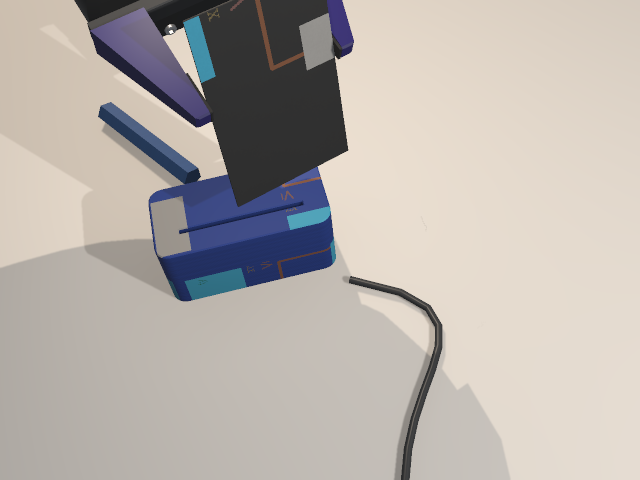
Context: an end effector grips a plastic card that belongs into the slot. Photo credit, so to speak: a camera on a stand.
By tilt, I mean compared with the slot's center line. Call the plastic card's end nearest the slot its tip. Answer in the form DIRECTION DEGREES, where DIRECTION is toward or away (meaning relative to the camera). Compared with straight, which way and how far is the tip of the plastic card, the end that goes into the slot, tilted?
toward 8

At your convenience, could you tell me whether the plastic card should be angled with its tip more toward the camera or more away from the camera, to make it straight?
Away

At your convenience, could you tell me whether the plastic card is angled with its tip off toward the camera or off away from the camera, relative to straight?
Toward

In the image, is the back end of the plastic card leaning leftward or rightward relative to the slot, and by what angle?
Leftward, 2°

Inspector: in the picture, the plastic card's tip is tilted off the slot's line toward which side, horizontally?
Right

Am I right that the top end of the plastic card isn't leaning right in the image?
Yes

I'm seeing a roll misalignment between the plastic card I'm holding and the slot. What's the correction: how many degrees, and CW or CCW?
19° CW

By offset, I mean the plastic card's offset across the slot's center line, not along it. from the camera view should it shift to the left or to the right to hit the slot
to the left

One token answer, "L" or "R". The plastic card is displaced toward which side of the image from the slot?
R

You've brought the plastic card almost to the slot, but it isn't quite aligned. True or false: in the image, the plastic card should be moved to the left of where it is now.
True
